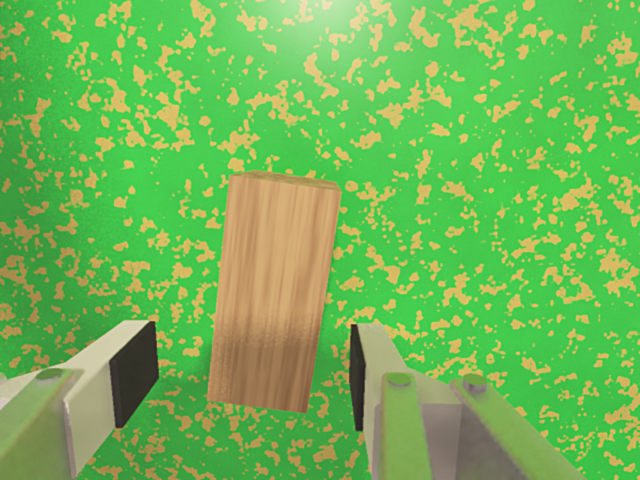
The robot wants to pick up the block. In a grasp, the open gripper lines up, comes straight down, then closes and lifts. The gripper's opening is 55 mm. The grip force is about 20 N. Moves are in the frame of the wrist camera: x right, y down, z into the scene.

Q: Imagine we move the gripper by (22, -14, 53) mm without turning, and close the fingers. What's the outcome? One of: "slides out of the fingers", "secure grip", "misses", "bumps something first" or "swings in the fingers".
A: bumps something first

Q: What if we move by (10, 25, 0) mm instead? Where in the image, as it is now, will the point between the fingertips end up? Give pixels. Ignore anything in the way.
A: (287, 439)

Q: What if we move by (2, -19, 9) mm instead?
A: (266, 281)

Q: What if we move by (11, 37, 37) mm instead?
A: (299, 421)

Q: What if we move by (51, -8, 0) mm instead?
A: (430, 323)
